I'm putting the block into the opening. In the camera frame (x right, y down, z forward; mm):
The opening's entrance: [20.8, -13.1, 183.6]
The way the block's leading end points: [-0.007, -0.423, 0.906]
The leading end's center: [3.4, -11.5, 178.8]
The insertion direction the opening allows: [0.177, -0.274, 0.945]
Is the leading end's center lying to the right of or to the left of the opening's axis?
left
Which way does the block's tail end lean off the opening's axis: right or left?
right
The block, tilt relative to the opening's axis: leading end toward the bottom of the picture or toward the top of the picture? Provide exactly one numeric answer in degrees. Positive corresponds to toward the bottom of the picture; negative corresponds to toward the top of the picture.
-9
